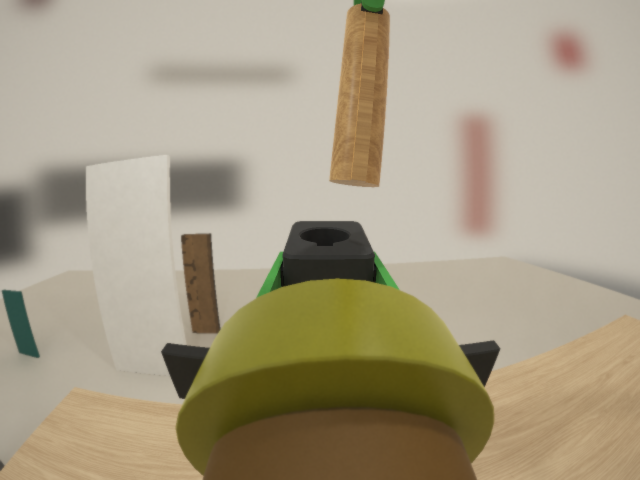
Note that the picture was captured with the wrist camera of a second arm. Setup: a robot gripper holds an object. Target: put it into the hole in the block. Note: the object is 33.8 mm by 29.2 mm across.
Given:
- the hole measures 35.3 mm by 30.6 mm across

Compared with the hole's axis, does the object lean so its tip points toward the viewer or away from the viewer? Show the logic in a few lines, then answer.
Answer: If it were straight, the object would be seen about 82° from end-on
It's seen about 96° from end-on
Its tail end leans 96 - 82 = 14° away from the viewer, so its tip points toward the viewer
=> toward

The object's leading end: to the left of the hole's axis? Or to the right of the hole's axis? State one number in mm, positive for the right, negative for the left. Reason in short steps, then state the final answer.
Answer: Tip at [354, 183], hole at [324, 234]
Gap along the axis ≈ 32.4 mm
Pushed straight in, it lands at [352, 236]
Its miss has a component of 28.0 px to the right
Scale that way ≈ 1.63 px/mm
Offset = 28.0 / 1.63 = 17.2 mm
=> 17.2

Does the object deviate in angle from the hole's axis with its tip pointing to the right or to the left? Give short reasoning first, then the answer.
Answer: Tip at [354, 183]
50 mm back along its center line: [361, 103]
If it were straight, that would be at [355, 97]
The difference has a component of 7.8 px to the right
At about 1.72 px/mm, that's 7.8 / 1.72 = 4.5 mm
Its tail end leans asin(4.5 / 50) = 5° that way, so its tip points to the left
=> left
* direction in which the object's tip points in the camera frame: [-0.10, 0.99, 0.11]
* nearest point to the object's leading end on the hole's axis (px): [324, 182]
